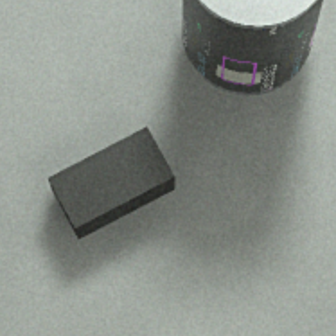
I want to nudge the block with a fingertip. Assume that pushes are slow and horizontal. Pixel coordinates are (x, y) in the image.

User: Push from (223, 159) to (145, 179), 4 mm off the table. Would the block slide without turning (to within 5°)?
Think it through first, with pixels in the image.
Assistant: In the image, it goes mostly left.
The center of mass is at (112, 183). Projected to the push's height, it's at (113, 188).
The push's line passes through the center of mass.
Pushing left, through the center of mass, slides it with almost no turn.
Answer: Yes.
